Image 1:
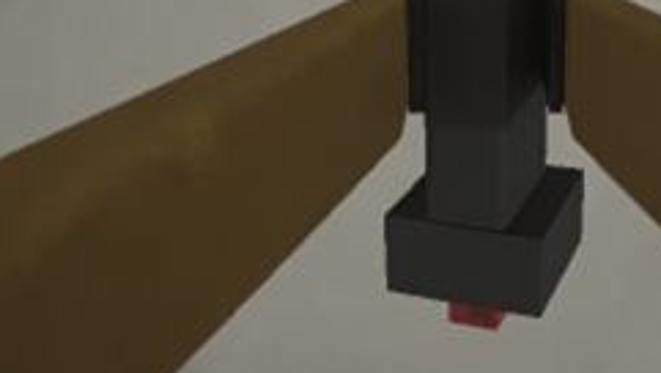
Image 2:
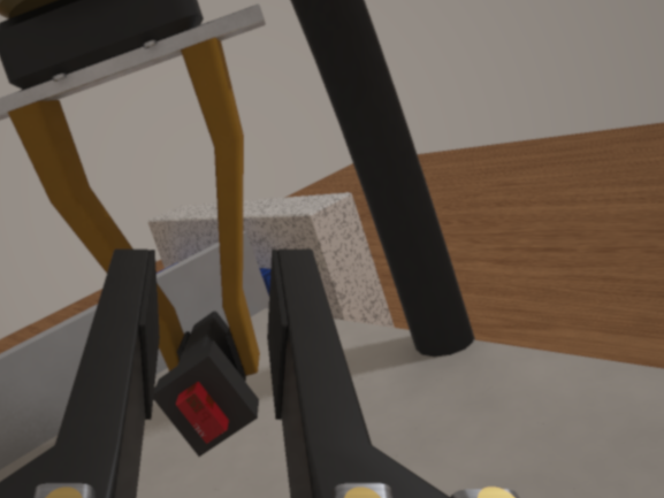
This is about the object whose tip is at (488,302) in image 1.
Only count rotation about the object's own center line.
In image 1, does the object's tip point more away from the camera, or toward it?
away

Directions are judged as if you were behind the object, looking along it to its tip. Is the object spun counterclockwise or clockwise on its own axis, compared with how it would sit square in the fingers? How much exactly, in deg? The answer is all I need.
19° clockwise

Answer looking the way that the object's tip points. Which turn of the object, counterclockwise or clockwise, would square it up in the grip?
counterclockwise

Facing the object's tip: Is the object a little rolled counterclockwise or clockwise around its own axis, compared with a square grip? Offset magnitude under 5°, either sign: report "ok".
counterclockwise

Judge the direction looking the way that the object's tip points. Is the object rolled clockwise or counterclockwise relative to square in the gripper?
clockwise
